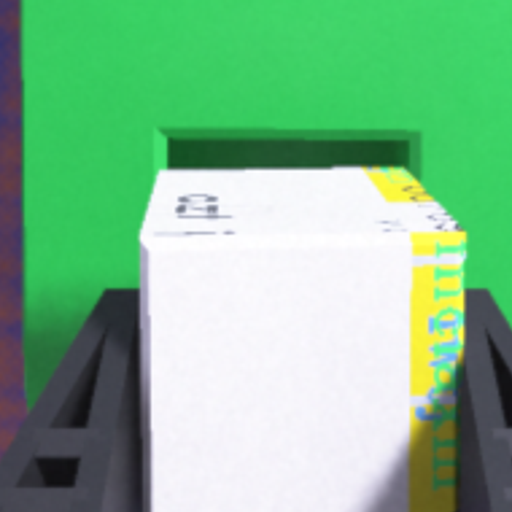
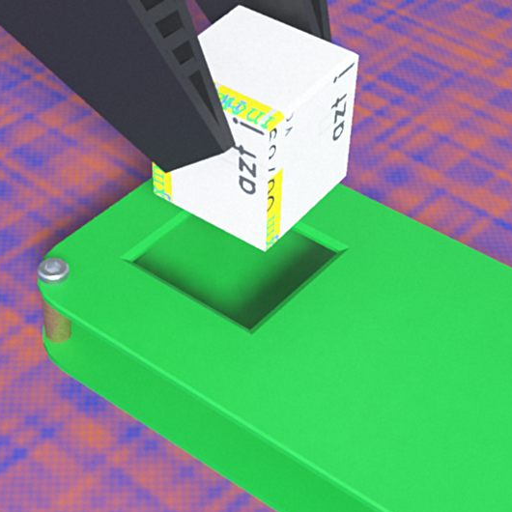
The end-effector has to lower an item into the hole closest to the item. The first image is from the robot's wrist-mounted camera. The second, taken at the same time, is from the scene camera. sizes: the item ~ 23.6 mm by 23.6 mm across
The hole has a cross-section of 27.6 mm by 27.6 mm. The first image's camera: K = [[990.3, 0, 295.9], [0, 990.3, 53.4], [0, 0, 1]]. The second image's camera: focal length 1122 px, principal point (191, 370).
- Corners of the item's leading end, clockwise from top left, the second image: (160, 195), (237, 131), (339, 179), (264, 250)
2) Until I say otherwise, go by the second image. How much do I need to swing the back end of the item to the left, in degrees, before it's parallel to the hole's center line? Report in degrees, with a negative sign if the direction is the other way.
-3
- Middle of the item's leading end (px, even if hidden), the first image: (282, 286)
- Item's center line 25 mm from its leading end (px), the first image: (304, 392)
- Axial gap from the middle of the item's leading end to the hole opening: 15.6 mm
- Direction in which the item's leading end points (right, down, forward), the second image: [0.02, 0.64, 0.77]
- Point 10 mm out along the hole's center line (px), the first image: (286, 287)
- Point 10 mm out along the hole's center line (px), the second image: (239, 209)
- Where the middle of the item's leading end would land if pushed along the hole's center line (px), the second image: (244, 255)
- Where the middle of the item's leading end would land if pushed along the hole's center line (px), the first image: (283, 244)
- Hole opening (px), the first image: (286, 260)
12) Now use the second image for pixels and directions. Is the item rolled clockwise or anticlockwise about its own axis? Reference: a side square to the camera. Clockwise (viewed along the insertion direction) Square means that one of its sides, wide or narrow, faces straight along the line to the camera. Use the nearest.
Clockwise
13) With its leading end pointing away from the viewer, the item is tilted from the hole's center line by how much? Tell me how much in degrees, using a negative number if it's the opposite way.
+4
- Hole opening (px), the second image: (235, 252)
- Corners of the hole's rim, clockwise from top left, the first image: (165, 139), (410, 141), (405, 379), (165, 377)
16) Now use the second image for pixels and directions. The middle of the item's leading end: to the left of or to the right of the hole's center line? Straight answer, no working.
Right
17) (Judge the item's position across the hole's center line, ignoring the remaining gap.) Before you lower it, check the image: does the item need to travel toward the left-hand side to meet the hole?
Yes
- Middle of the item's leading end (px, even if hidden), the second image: (250, 187)
